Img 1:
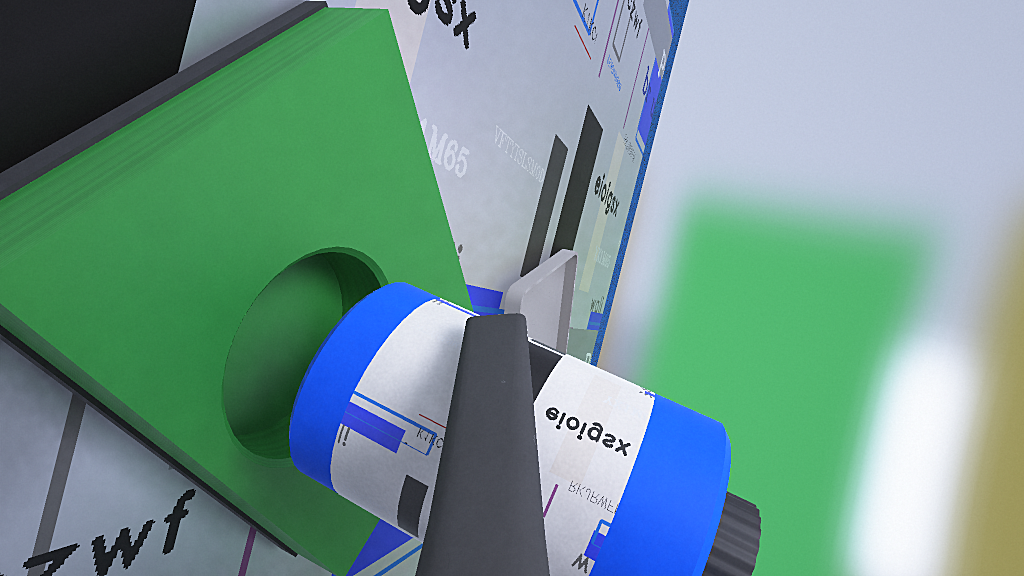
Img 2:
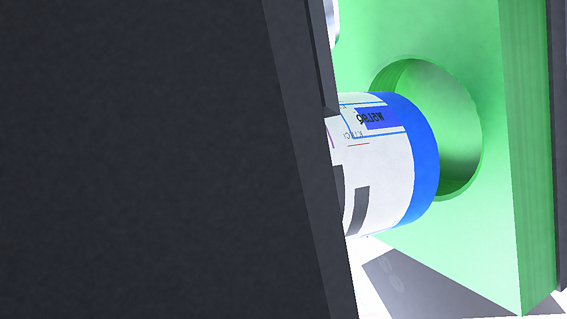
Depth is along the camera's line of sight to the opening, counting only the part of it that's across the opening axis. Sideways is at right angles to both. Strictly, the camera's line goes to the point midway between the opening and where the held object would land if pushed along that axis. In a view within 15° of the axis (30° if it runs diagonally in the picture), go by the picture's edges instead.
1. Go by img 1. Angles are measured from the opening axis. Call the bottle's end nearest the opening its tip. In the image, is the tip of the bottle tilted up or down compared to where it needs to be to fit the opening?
up

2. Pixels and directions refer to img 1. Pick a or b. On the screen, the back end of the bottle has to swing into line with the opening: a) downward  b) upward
b

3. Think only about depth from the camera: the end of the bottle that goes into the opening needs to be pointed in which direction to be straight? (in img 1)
Away from the camera

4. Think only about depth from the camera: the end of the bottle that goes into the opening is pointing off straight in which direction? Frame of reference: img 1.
Toward the camera

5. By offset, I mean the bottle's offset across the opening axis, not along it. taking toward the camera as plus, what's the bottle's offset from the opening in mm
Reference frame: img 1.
+7.0 mm

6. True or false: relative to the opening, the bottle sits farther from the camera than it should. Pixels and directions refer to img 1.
False
